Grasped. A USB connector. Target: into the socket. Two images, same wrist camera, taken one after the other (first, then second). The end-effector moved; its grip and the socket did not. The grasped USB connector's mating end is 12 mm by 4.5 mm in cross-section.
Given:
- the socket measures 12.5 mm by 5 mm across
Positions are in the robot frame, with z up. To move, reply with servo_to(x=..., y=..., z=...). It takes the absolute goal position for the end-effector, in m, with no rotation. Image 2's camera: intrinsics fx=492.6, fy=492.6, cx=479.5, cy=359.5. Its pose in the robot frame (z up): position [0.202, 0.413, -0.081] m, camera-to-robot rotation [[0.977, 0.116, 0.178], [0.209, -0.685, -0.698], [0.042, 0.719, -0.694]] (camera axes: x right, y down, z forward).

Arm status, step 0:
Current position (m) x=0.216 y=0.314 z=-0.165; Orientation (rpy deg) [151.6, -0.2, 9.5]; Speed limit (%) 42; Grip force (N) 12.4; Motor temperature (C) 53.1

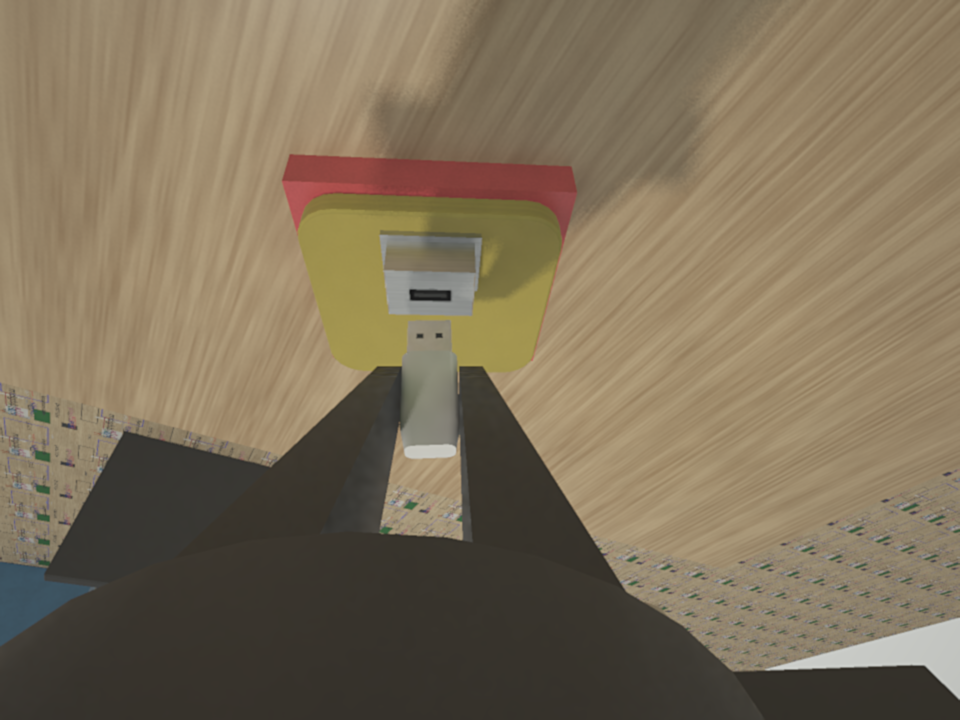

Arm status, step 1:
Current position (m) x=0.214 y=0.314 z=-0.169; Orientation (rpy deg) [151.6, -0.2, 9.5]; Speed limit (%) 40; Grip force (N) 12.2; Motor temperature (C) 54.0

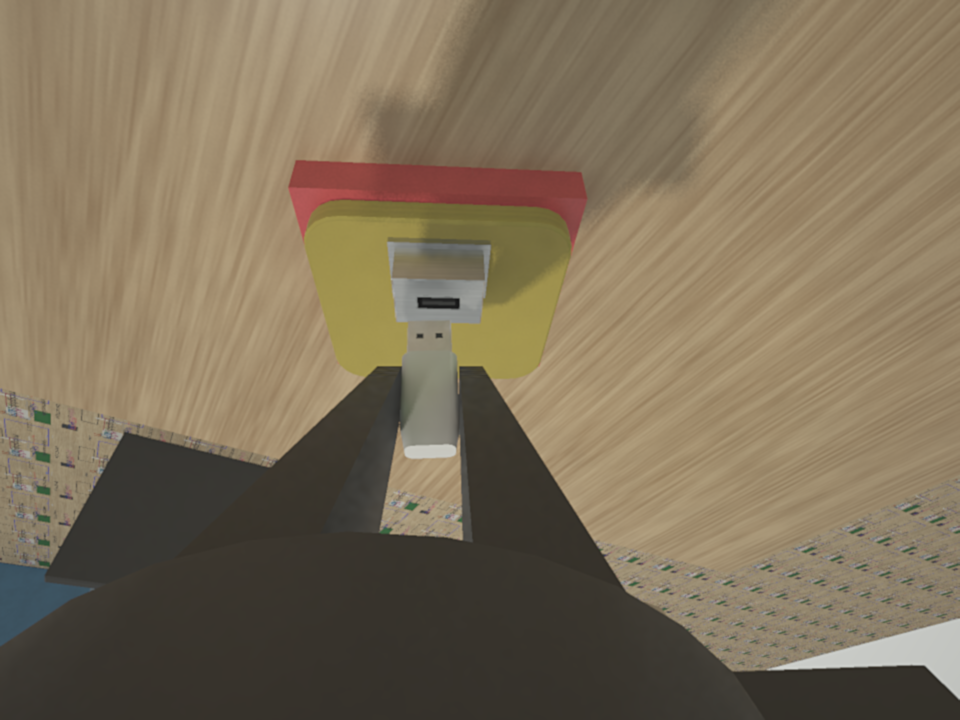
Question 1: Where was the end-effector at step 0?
x=0.216 y=0.314 z=-0.165
